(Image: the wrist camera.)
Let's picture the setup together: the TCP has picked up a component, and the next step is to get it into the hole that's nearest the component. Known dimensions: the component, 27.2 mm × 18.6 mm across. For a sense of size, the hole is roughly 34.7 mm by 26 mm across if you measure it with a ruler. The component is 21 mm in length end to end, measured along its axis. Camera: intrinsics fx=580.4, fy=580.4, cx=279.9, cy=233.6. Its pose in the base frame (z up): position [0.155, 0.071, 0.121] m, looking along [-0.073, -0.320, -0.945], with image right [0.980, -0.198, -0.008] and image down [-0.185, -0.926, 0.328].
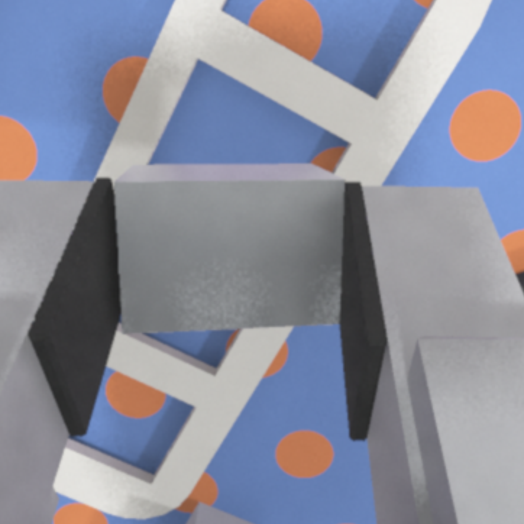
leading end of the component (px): (225, 223)
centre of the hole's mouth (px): (245, 159)
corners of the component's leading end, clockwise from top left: (133, 164), (311, 163), (309, 277), (138, 283)
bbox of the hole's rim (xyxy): [141, 57, 352, 250]
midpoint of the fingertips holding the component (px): (231, 230)
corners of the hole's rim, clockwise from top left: (196, 57), (352, 143), (289, 250), (141, 173)
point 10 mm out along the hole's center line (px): (242, 170)
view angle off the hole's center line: 12.4 deg
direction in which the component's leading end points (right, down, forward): [-0.14, -0.21, 0.97]
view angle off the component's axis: 11.3 deg
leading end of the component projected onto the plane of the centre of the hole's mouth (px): (239, 178)

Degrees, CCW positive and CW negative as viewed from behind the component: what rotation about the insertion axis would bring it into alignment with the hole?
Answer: -27.7°

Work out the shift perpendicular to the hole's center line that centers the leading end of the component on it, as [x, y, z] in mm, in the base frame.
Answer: [2.2, 3.7, 0.0]

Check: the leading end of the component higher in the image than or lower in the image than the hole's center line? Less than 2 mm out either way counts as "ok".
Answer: lower

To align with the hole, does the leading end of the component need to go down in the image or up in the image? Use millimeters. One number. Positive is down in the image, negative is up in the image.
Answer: -4

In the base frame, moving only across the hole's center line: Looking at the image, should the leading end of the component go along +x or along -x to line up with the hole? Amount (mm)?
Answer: 2 mm +x

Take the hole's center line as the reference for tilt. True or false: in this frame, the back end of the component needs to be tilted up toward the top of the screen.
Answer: False

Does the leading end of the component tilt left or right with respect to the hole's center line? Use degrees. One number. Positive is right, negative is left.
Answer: -8.6

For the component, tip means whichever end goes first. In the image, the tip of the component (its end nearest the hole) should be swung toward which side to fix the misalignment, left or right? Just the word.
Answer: right

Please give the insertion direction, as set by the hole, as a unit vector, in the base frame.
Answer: [0.00, 0.00, -1.00]

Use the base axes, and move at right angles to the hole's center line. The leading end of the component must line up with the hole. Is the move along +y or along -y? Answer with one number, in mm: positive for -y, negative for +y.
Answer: -4

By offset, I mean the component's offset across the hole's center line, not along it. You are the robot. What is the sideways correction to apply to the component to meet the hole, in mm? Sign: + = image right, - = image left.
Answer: +1 mm

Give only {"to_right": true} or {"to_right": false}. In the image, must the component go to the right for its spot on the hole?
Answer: {"to_right": true}
